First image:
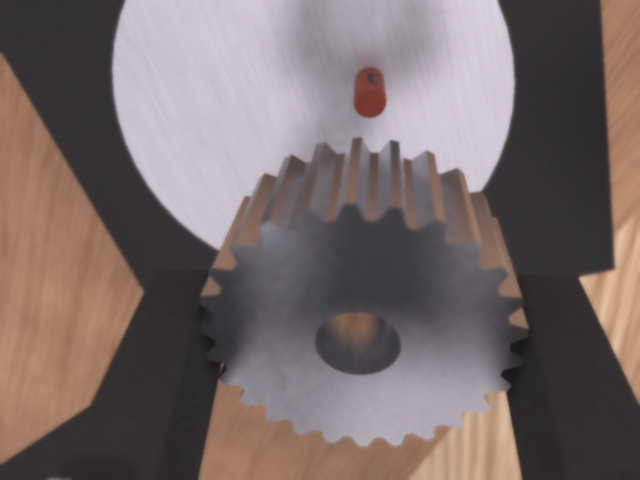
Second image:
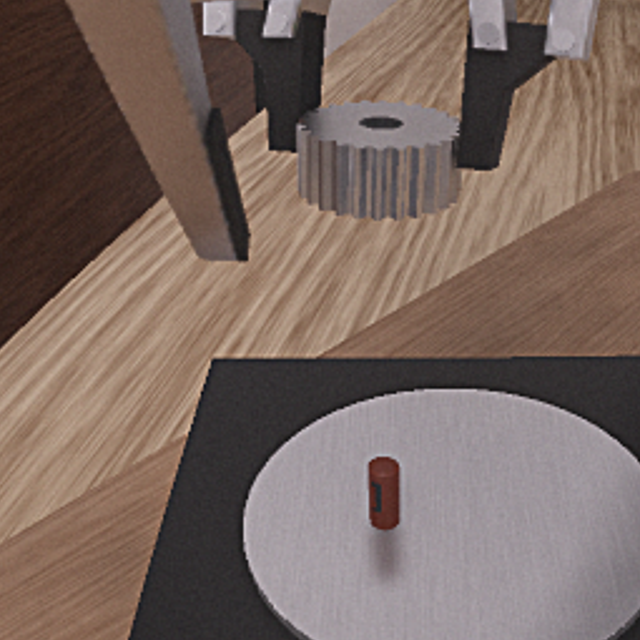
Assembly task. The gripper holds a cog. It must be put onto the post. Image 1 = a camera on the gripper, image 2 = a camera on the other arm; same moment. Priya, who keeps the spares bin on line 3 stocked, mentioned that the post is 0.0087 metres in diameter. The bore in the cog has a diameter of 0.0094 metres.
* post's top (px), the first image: [369, 103]
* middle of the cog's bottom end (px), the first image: [362, 263]
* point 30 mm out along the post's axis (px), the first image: [371, 145]
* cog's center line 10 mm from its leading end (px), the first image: [359, 314]
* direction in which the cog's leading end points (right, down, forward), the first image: [0.10, -0.55, 0.83]
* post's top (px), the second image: [383, 464]
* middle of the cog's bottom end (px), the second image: [379, 189]
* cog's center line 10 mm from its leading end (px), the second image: [380, 145]
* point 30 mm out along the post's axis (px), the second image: [380, 371]
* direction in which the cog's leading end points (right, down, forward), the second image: [-0.05, 0.88, 0.47]
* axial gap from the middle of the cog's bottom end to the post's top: 0.080 m
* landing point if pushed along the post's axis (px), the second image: [385, 473]
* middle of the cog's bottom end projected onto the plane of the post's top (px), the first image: [363, 89]

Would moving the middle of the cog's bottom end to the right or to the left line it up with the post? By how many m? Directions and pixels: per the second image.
0.001 m left

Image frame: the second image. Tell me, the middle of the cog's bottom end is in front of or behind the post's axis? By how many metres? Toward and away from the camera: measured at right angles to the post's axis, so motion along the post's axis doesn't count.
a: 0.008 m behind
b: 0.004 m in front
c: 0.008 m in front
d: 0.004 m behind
b

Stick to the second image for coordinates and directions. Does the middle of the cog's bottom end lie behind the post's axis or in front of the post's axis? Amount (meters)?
0.004 m in front

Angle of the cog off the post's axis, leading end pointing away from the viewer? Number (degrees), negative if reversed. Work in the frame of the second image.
-1

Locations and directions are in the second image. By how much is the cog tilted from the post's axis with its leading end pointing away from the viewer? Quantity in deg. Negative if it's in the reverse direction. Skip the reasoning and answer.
-1
